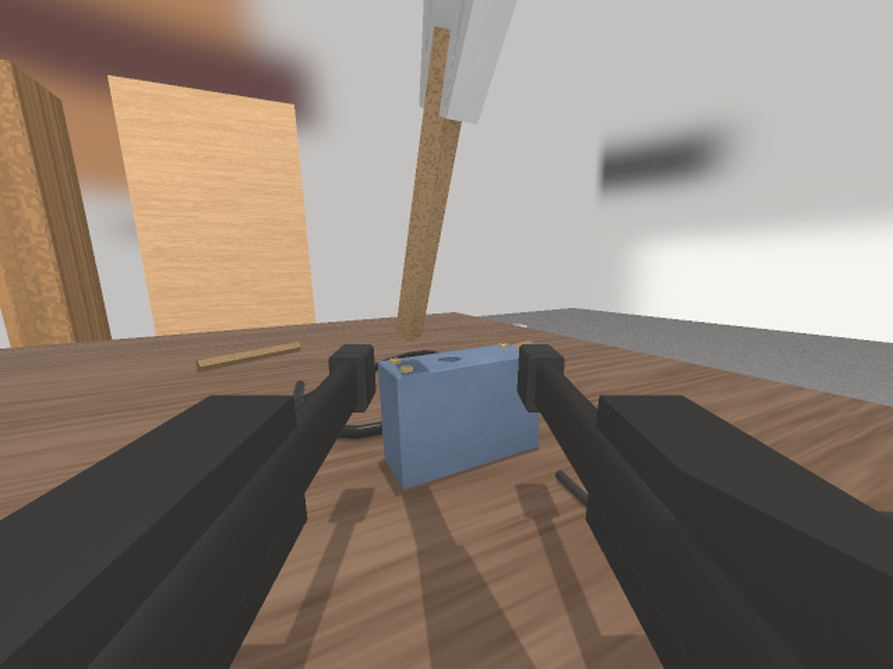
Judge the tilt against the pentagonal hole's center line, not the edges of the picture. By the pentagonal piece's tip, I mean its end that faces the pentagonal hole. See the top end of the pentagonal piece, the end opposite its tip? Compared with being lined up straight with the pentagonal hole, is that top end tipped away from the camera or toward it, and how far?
Toward the camera, 28 degrees.

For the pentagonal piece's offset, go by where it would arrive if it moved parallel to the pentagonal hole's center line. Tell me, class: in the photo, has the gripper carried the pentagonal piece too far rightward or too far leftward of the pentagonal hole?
It has carried it too far leftward.

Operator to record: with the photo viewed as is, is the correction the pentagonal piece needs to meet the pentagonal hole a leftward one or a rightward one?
Rightward

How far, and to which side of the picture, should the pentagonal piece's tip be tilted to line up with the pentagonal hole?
11° to the right
